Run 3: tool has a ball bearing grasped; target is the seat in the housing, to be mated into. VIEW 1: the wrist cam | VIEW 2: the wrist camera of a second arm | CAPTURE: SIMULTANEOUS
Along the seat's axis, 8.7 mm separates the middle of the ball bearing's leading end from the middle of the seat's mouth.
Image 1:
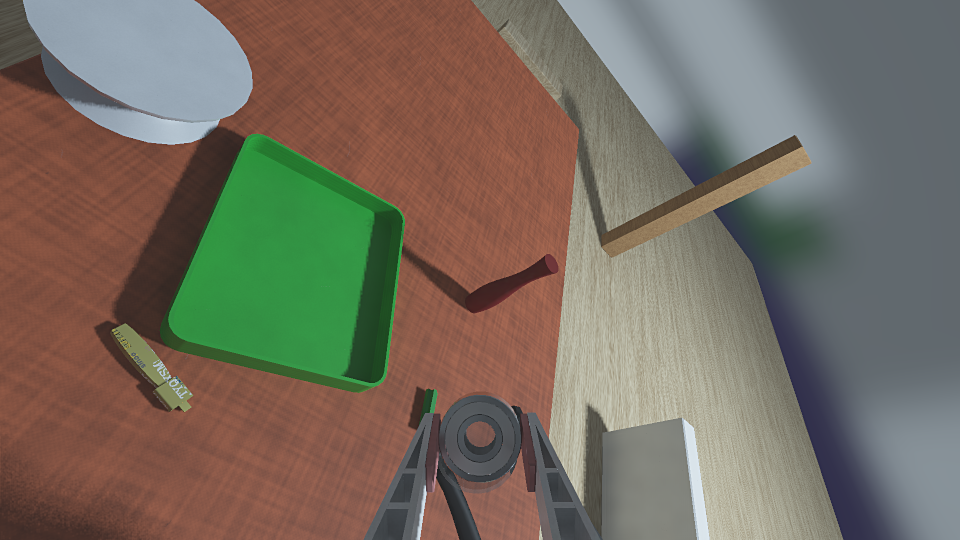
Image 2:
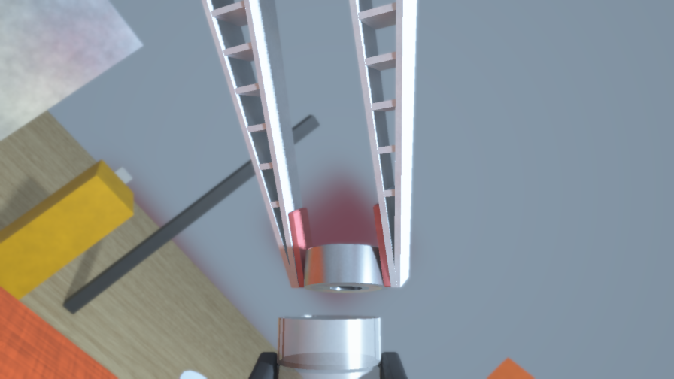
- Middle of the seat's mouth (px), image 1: (476, 450)
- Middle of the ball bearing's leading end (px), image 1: (480, 431)
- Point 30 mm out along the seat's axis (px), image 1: (476, 484)
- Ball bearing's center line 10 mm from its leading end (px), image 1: (480, 437)
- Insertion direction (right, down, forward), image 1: [0.00, 0.08, 1.00]
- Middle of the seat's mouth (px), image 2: (329, 317)
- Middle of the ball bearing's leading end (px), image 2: (346, 288)
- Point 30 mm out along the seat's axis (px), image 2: (329, 219)
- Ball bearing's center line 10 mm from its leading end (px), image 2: (346, 257)
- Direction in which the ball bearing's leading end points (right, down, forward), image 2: [-0.01, 0.94, -0.33]
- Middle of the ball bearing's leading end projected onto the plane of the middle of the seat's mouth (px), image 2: (346, 316)
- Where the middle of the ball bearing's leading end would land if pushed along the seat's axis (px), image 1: (480, 424)
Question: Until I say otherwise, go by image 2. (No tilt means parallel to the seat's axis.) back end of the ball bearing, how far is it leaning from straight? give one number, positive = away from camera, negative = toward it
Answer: +6°
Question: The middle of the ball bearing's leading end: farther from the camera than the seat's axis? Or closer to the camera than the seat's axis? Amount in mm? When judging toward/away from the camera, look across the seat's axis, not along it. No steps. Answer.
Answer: 8.0 mm farther
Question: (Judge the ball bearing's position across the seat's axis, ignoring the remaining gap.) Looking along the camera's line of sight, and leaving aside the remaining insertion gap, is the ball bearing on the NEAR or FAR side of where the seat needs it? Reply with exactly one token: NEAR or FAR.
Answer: FAR
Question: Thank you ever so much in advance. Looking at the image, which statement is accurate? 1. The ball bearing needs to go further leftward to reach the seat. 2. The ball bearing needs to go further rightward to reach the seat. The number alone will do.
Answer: 1
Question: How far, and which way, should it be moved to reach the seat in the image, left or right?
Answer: 5.2 mm left
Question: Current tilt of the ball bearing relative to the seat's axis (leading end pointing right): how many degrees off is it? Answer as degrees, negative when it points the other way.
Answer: 0
